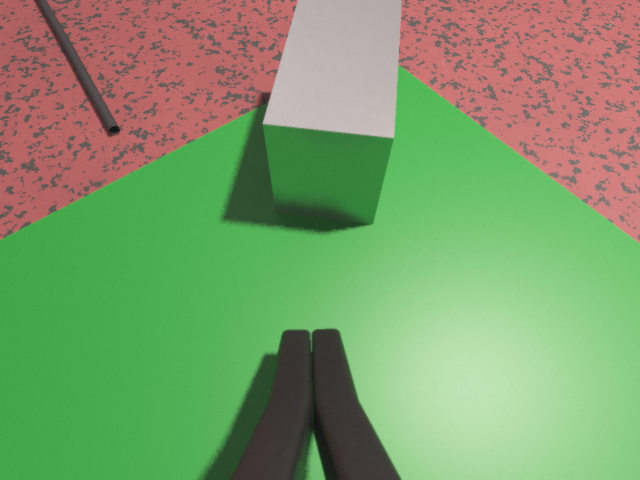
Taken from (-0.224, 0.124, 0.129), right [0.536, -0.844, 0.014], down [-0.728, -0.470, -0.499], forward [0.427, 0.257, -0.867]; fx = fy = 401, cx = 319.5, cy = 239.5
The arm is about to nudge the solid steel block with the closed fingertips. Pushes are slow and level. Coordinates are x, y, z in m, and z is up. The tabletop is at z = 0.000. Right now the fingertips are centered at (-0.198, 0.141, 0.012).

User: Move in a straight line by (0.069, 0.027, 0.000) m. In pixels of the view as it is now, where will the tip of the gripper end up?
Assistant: (350, 156)

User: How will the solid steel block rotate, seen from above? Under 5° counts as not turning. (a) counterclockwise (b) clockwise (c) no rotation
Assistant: a
